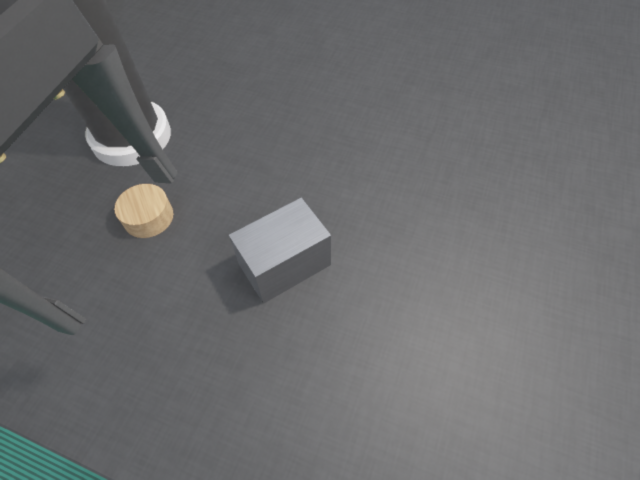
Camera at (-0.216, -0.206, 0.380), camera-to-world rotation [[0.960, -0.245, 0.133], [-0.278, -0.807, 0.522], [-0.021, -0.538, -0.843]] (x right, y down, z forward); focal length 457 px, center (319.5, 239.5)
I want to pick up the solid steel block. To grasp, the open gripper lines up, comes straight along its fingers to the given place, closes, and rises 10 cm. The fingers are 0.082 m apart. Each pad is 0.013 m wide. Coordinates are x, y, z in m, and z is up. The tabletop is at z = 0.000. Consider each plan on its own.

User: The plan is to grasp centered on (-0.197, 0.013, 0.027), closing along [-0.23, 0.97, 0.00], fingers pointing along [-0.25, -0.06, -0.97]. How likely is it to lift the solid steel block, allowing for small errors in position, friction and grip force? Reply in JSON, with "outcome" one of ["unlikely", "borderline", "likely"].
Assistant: {"outcome": "likely"}

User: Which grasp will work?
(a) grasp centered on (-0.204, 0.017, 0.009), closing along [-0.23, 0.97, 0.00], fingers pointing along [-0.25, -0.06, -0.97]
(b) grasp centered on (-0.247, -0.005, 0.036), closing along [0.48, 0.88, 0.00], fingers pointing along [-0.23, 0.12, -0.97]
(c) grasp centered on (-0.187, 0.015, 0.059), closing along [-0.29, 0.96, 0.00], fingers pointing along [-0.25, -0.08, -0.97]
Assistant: (a)
